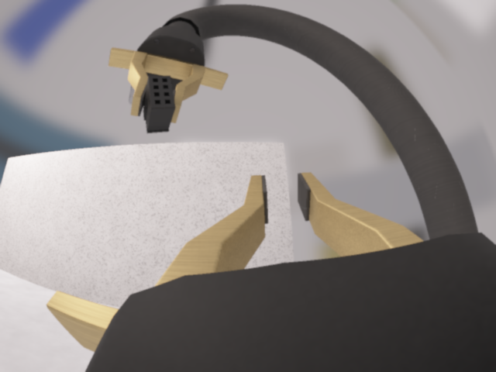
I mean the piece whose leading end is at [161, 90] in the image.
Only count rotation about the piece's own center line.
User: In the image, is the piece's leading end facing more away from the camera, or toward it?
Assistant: toward
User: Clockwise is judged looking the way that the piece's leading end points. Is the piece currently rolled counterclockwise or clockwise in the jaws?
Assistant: clockwise
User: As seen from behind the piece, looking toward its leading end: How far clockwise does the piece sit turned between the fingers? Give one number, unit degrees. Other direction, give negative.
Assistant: 17
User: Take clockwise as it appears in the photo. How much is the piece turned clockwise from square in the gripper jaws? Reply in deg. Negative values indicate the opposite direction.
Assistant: -17
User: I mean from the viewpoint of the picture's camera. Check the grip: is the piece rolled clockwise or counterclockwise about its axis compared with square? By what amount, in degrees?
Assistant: counterclockwise, 17 degrees
